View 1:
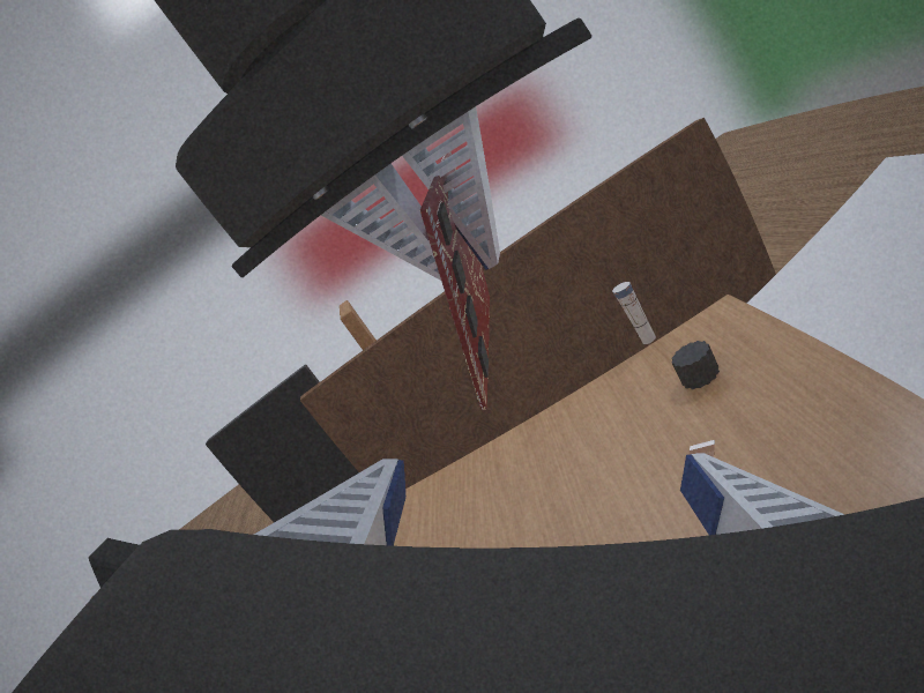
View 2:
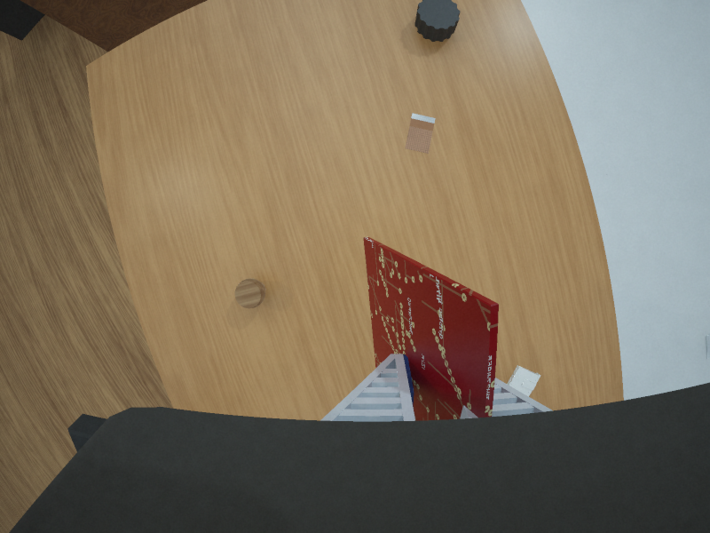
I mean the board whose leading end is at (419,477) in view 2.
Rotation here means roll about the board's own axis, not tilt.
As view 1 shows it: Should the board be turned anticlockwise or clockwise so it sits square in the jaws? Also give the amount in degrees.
20° anticlockwise
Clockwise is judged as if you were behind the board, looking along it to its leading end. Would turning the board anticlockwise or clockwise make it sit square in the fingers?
clockwise
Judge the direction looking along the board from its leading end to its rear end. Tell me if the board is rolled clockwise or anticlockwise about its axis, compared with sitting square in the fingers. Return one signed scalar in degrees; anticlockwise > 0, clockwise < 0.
-20
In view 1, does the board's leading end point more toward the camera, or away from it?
toward
